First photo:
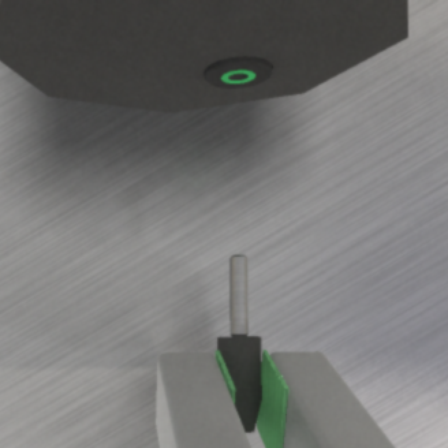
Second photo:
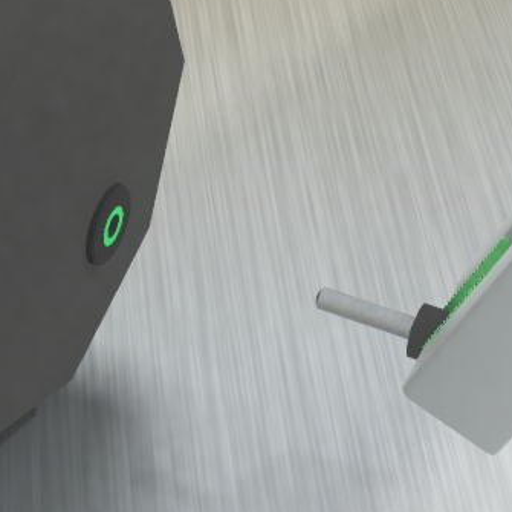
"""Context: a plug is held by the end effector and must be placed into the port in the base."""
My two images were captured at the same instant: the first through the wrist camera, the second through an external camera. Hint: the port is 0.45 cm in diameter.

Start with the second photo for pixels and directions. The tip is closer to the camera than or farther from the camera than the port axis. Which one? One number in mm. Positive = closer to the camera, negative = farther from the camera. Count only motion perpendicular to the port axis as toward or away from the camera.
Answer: 0.1
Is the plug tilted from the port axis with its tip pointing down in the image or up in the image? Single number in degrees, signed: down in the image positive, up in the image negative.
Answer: 0
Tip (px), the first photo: (238, 255)
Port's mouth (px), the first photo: (238, 76)
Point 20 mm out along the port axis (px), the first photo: (238, 167)
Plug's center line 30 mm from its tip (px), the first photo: (239, 391)
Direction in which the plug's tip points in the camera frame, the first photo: [-0.01, -1.00, 0.00]
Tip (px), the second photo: (318, 296)
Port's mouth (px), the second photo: (113, 226)
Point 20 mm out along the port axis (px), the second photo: (216, 261)
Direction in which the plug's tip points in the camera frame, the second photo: [-0.93, -0.29, 0.22]
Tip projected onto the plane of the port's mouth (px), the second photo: (112, 227)
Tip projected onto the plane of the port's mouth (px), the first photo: (237, 77)
